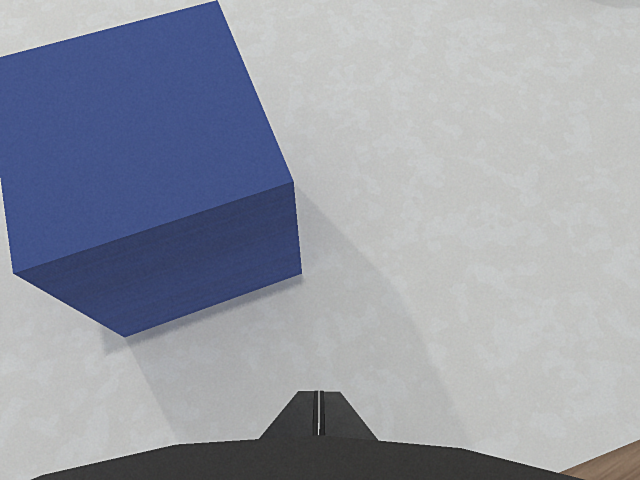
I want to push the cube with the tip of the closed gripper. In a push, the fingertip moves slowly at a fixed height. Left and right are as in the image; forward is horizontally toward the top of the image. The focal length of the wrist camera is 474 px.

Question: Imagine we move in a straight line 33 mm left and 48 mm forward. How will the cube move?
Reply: It slides along with almost no turn.

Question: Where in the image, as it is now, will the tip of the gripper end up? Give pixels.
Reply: [177, 188]

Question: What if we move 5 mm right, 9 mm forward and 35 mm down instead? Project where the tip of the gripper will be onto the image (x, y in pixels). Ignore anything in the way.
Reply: [337, 377]

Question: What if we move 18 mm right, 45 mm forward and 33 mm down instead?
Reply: [378, 251]

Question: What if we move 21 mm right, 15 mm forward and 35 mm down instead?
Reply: [395, 355]

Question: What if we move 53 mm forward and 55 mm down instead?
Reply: [318, 255]

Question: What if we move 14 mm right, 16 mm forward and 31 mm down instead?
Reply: [370, 349]
